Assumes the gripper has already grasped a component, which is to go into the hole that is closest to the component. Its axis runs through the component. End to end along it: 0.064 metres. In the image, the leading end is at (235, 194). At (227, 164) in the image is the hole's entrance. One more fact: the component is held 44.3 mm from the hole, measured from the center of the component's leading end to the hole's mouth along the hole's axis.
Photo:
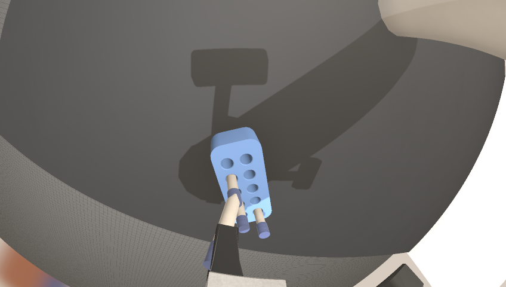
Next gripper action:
Swing the component's rear end 17° to the right and 3° away from the viewer, pivoting on its leading end. Move the component 3.1 mm to the left and 1.1 mm toward the viewer. Then guide it straight in.
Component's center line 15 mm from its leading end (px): (231, 207)
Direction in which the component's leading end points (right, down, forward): [0.11, -0.40, 0.91]
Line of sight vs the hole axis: 32°
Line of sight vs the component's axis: 41°
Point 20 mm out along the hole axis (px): (228, 176)
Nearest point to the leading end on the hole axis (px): (231, 194)
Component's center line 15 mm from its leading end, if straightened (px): (237, 208)
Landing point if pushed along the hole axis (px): (230, 164)
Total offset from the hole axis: 3.2 mm
